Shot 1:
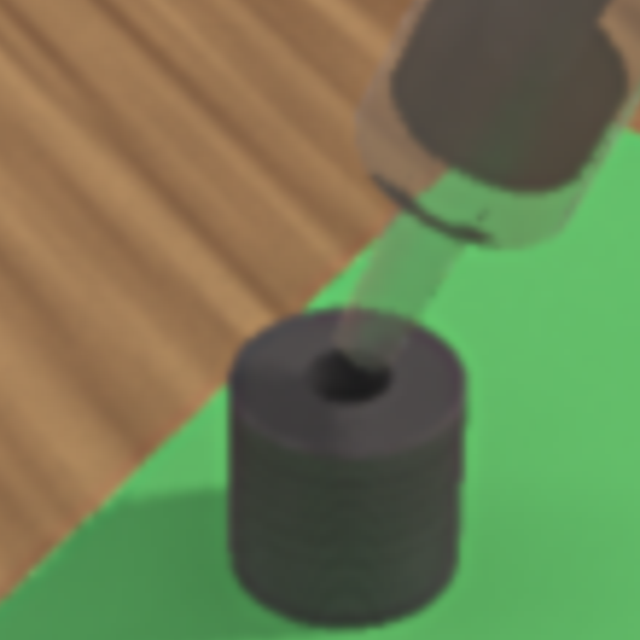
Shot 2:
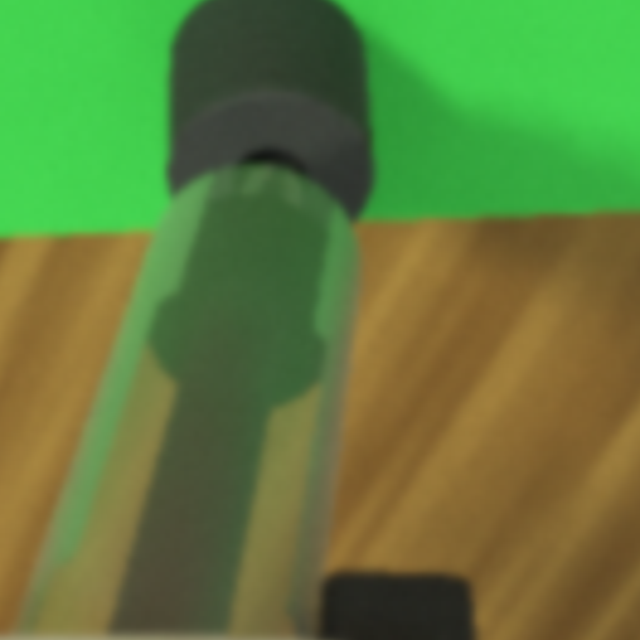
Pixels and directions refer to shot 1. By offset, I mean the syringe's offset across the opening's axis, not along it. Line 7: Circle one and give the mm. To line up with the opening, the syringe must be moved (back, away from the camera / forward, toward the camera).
Back, away from the camera, 1 mm

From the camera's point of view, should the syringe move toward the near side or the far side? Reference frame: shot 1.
Toward the far side.

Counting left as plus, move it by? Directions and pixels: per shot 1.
1 mm

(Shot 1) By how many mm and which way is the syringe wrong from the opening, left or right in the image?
1 mm right

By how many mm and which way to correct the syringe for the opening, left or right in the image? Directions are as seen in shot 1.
1 mm left

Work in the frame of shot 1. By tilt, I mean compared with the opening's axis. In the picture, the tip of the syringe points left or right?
left

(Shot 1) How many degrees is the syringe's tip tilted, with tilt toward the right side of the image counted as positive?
-20°

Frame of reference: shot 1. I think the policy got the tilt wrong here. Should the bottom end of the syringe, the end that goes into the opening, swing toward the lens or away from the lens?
toward
